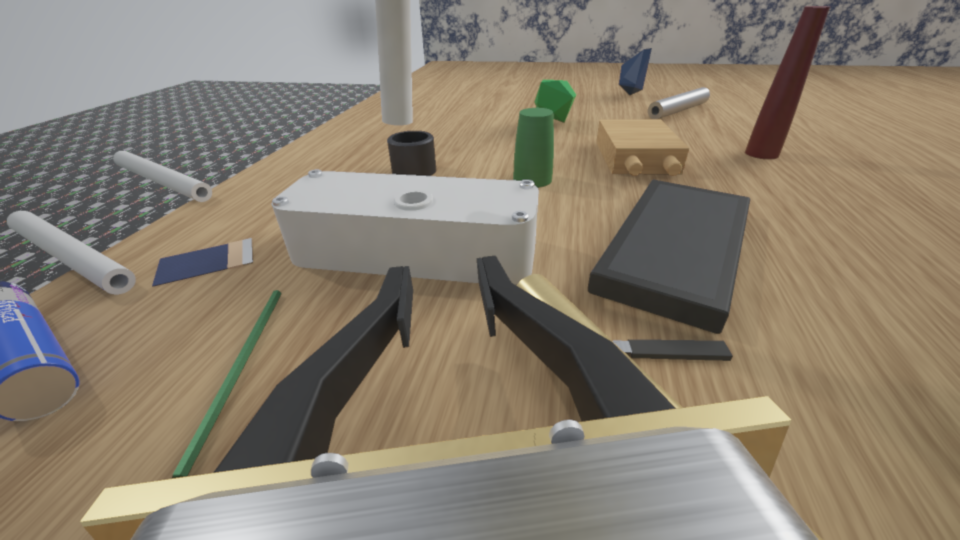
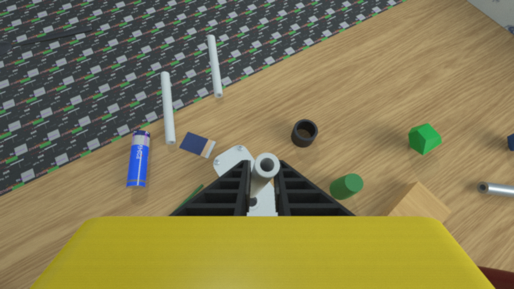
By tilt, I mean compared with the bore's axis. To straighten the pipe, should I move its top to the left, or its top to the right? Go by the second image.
Top to the left
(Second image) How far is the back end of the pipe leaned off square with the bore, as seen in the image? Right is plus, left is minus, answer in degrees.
4°
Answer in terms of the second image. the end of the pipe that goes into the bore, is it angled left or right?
left
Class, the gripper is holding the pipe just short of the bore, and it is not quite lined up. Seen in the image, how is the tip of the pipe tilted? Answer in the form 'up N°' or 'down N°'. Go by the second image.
up 4°
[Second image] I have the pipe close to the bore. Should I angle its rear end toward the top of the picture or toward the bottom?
Top
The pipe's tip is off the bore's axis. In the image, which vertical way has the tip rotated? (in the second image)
Up
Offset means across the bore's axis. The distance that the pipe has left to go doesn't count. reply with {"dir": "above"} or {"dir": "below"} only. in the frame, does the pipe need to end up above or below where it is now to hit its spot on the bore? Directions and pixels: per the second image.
{"dir": "below"}
